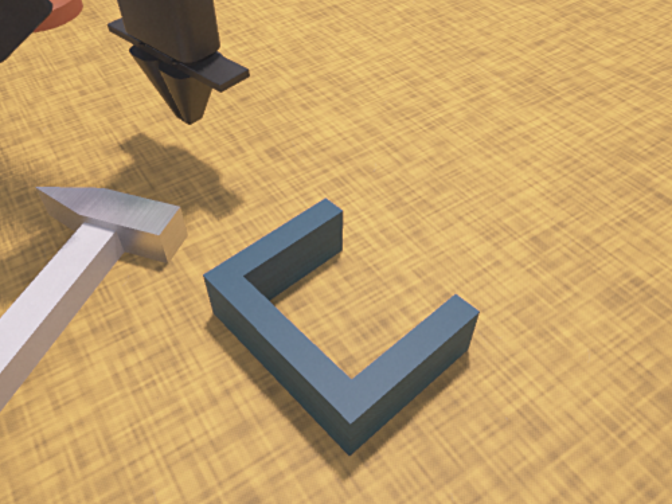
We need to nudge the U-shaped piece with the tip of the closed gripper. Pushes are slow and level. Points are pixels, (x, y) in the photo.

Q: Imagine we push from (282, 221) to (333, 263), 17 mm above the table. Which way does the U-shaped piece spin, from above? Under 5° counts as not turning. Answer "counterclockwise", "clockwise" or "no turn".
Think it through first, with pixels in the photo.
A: In the photo, it goes mostly right.
The center of mass is at (319, 324).
The push's line passes above the center of mass.
Pushing right, above the center of mass, turns it clockwise.
Answer: clockwise
